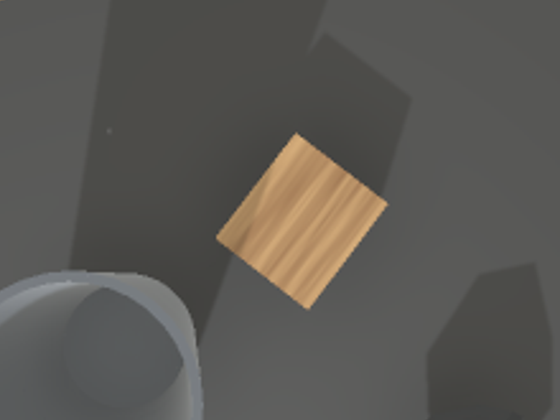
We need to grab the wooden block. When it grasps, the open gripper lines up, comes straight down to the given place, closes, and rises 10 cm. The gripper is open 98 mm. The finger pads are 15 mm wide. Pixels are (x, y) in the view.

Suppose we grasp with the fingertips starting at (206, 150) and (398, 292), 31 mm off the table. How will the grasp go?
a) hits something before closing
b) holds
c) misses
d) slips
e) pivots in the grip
c
